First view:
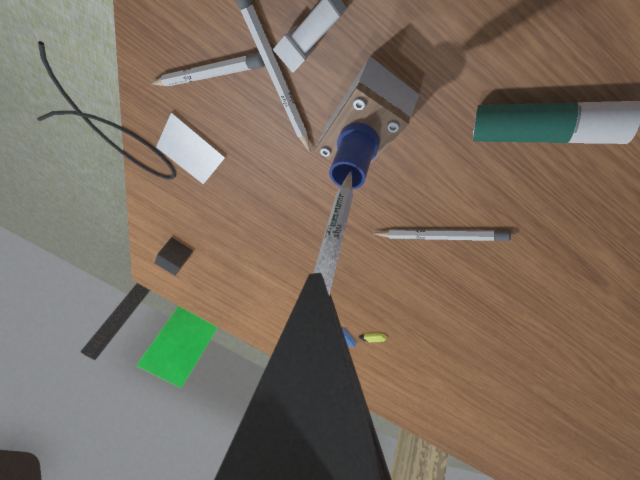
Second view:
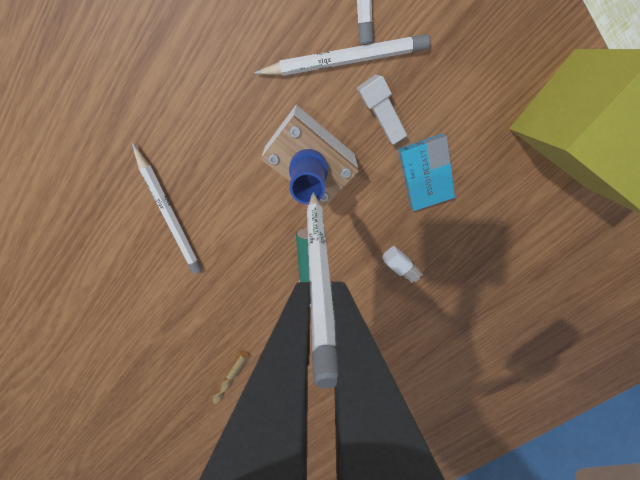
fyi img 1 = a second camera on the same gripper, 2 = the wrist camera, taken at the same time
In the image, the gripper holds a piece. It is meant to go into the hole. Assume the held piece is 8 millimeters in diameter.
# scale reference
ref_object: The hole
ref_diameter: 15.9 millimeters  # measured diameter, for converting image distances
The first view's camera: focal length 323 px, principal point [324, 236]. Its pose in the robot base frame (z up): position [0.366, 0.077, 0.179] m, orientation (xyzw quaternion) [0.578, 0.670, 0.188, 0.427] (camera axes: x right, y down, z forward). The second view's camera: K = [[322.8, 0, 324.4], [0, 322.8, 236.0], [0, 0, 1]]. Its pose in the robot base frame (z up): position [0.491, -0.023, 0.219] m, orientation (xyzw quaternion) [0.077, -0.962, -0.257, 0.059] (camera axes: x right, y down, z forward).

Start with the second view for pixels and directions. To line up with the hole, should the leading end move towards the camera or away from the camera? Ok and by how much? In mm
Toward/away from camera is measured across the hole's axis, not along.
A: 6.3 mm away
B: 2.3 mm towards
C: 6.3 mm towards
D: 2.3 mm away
B
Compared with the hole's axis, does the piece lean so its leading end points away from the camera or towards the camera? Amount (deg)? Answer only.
towards, 4.0°
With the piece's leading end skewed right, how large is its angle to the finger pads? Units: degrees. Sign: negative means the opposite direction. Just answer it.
-3.0
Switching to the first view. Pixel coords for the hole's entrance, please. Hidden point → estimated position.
[347, 176]
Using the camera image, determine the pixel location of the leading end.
[350, 171]
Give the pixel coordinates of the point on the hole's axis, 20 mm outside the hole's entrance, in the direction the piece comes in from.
[336, 205]
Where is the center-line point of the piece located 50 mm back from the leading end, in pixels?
[329, 251]
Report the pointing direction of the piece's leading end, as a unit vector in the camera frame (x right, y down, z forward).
[0.22, -0.76, 0.61]
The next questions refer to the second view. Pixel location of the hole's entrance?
[307, 188]
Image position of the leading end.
[313, 193]
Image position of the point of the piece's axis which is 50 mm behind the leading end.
[317, 256]
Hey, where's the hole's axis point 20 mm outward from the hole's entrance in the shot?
[305, 207]
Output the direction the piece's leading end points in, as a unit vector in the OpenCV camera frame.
[-0.07, -0.62, 0.78]
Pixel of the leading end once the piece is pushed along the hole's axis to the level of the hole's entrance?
[313, 193]
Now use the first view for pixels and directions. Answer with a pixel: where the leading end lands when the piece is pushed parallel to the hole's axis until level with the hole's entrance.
[350, 171]
